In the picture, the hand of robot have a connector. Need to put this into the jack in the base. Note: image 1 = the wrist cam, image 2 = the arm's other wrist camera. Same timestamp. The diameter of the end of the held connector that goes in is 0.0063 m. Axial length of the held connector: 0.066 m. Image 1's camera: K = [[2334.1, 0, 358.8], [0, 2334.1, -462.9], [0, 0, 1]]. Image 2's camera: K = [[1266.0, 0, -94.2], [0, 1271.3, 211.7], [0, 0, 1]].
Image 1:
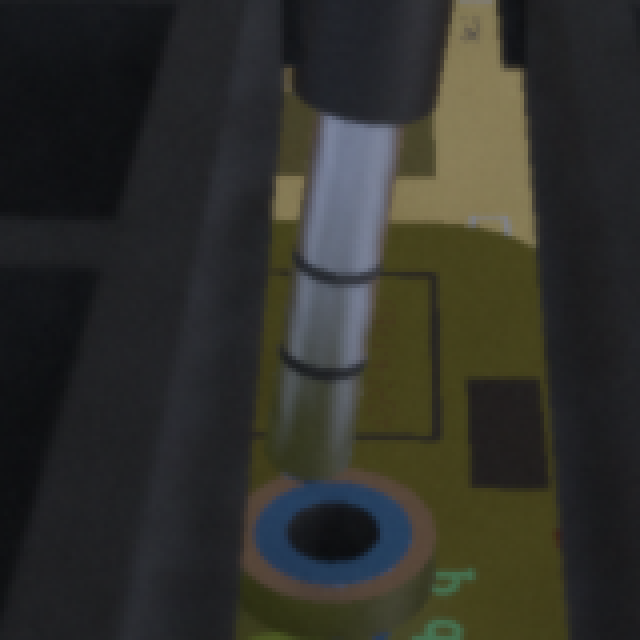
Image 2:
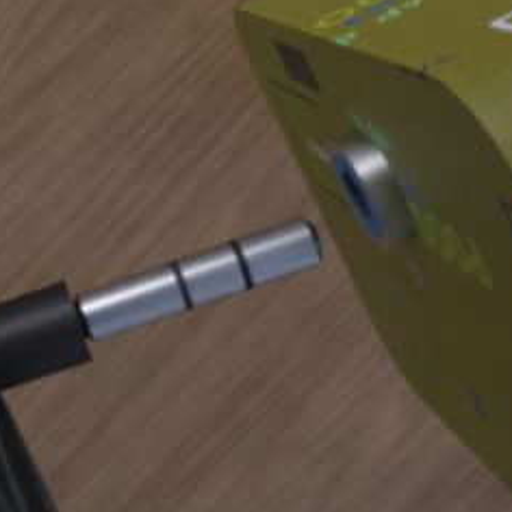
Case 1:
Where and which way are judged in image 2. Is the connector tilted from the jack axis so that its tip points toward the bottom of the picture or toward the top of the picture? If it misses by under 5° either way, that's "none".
Down
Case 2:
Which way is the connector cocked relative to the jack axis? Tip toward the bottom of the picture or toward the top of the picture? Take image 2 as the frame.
Down
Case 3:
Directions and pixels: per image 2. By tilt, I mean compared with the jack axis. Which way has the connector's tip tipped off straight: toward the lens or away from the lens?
Away from the lens, by 2°.
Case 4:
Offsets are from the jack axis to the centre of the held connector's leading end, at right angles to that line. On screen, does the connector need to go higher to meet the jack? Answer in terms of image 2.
Yes
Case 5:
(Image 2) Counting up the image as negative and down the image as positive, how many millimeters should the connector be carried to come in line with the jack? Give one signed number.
-2.4 mm
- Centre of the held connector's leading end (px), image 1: [305, 463]
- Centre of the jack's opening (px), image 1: [333, 532]
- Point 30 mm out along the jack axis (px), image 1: [334, 163]
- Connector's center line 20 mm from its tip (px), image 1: [344, 217]
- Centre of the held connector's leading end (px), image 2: [316, 238]
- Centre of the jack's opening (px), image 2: [357, 196]
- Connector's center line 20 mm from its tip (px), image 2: [156, 293]
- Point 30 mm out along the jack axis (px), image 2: [131, 307]
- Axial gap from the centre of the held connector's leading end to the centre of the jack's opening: 6.7 mm
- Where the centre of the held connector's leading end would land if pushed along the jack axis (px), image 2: [367, 213]
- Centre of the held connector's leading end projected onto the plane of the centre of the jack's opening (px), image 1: [305, 544]
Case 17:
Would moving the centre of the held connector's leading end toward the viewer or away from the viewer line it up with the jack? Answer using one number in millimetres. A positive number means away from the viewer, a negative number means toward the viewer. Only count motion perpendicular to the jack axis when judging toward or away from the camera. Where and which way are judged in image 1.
1.3
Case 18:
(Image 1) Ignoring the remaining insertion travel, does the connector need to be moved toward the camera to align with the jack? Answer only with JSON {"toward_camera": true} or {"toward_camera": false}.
{"toward_camera": false}
